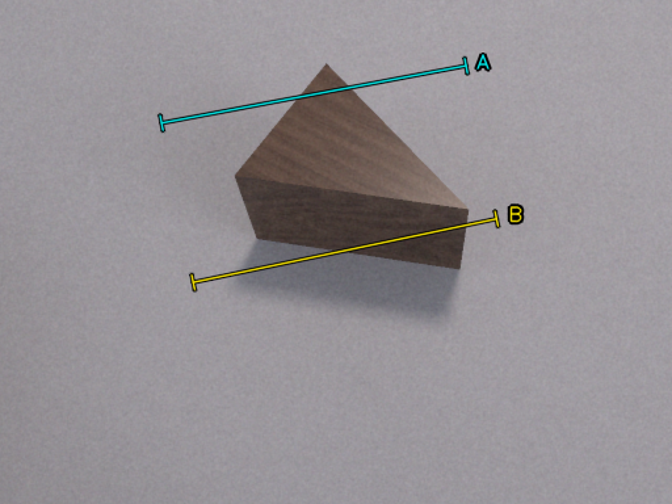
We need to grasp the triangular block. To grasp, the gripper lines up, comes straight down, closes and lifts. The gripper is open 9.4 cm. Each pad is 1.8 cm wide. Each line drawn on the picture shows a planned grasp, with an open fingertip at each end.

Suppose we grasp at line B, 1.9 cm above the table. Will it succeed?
Yes
